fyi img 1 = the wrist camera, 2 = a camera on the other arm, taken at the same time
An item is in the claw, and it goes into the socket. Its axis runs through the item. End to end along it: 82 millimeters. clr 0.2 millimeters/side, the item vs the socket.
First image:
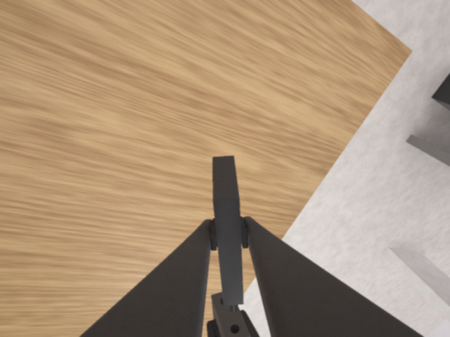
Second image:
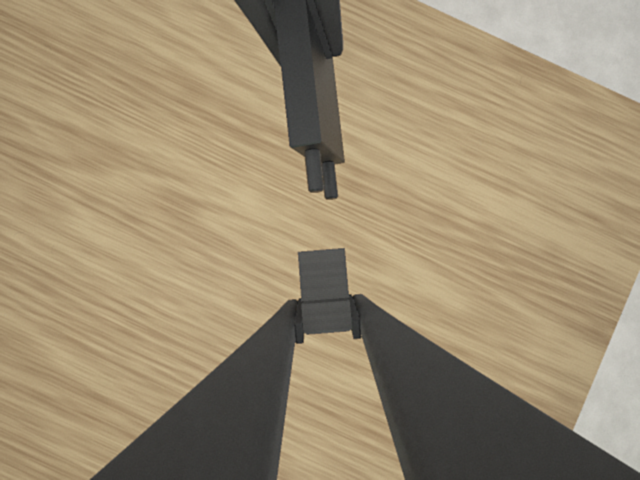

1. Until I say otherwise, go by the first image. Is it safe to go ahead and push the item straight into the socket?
Not yet. Swing the item's tail end 3.9° away from the camera, pivoting on its tip. Twist it 15.8° counterclockwise, as seen from its tail end. Shift the item 2.7 mm left. Then slide it straight in.
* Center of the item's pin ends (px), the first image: x=232, y=293
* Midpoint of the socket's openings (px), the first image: x=229, y=313
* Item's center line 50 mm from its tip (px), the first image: x=228, y=230
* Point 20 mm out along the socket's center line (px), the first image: x=227, y=291
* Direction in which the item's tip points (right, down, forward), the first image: [0.06, 0.84, 0.55]
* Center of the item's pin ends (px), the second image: x=324, y=195
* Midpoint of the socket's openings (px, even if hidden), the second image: x=321, y=254
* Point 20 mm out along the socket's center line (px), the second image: x=316, y=195
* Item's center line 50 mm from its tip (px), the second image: x=308, y=51
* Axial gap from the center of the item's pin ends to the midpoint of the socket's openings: 19.3 mm
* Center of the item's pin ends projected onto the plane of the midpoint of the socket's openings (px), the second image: x=329, y=253
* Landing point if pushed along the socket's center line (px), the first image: x=233, y=314
